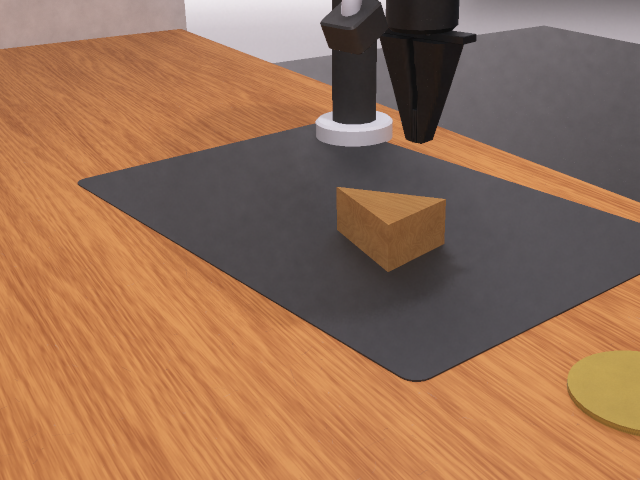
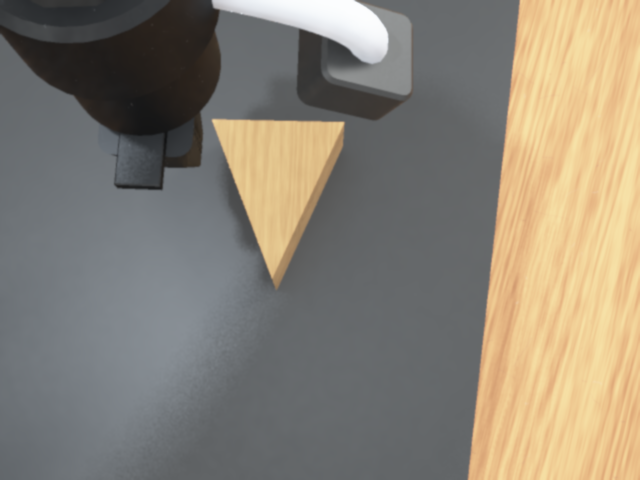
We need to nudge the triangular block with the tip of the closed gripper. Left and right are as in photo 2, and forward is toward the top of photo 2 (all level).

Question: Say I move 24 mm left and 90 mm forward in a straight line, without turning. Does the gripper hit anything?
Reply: No.
